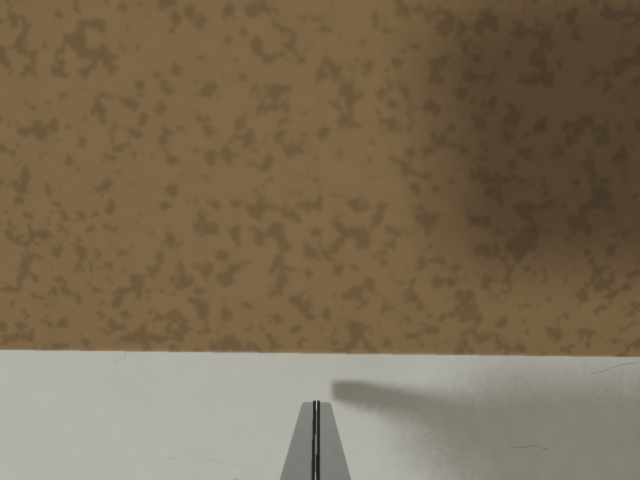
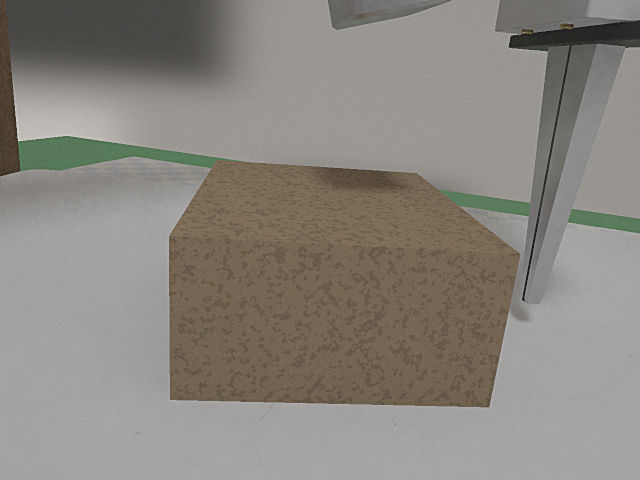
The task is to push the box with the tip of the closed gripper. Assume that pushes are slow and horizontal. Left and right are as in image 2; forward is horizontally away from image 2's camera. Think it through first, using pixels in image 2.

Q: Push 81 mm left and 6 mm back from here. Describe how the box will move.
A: Center of mass: (324, 257)
Path: (529, 300) to (363, 293)
Looking along the push, its line passes 2 mm left of the center of mass.
That leaves almost no lever to turn it.
Answer: It slides along with almost no turn.
